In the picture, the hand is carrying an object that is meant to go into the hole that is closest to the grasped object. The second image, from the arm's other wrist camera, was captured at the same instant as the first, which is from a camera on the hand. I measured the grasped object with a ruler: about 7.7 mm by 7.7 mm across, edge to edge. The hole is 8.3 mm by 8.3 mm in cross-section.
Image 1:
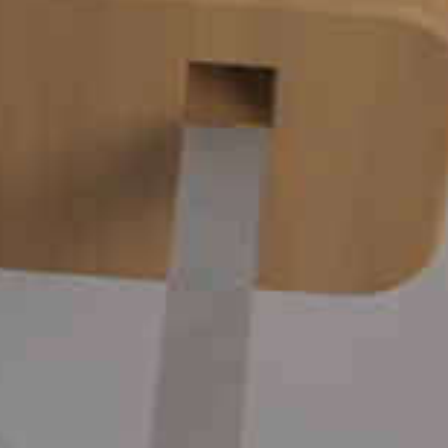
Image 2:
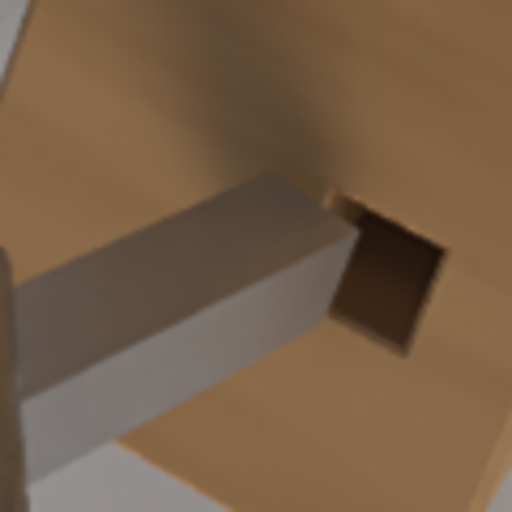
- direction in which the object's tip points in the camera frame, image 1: [0.08, -0.82, 0.57]
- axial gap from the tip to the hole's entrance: 1.8 mm
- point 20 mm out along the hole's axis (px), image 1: [215, 263]
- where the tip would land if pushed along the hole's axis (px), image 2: [305, 236]

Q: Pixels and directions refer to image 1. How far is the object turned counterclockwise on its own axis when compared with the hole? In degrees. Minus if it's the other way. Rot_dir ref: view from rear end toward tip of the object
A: 0
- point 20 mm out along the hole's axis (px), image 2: [270, 390]
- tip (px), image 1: [223, 145]
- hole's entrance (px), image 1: [227, 97]

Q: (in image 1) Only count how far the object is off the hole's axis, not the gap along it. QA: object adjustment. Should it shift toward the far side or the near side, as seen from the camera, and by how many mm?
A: Near side, 4.9 mm
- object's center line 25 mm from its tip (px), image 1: [201, 388]
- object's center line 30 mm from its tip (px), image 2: [52, 368]
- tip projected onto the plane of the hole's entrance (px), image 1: [224, 131]
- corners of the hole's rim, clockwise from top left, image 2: [334, 192], [443, 250], [402, 351], [294, 292]
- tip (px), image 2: [297, 246]
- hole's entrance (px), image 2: [368, 271]

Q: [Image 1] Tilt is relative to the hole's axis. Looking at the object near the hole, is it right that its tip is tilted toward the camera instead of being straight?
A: Yes

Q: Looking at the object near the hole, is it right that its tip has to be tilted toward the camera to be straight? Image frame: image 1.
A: No

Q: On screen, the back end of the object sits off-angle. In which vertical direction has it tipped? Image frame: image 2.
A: Up
